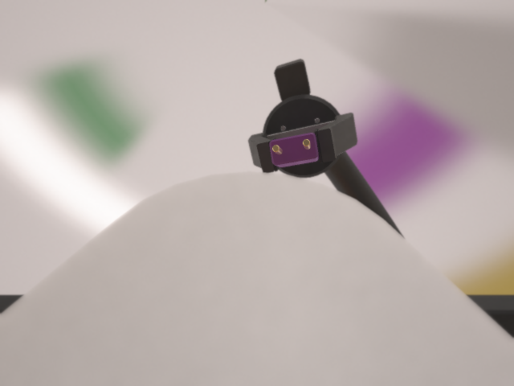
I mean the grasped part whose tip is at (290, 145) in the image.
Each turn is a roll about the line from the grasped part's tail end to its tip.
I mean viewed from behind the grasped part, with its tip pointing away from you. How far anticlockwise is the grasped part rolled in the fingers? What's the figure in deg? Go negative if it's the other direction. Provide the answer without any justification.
1
